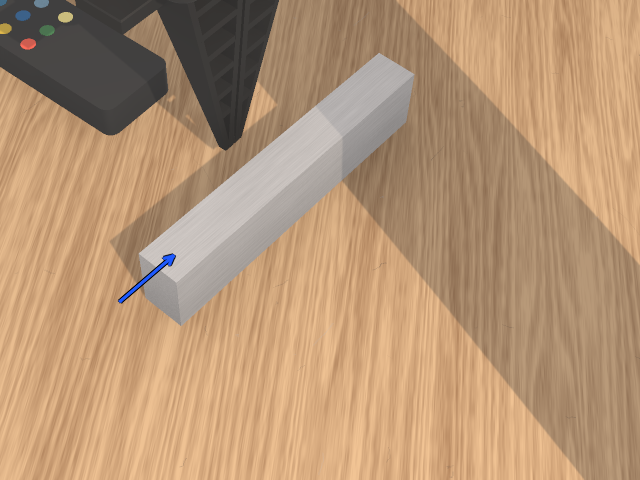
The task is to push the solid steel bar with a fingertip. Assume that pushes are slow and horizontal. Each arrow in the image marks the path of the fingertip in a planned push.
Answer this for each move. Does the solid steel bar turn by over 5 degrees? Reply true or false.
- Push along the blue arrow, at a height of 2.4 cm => false
